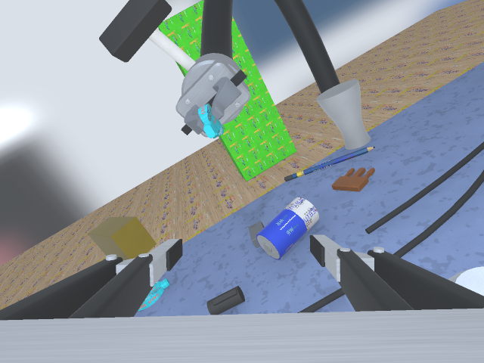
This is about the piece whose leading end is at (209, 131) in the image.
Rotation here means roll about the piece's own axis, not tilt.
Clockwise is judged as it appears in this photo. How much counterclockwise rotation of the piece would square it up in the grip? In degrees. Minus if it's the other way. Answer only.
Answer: 15
